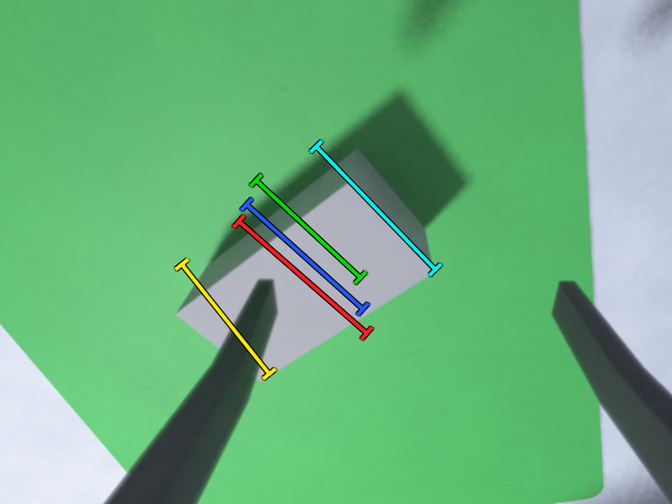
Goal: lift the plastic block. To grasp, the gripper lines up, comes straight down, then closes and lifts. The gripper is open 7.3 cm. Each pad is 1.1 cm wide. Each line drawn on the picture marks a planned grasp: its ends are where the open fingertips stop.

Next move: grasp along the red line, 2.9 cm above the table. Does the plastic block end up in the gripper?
Yes
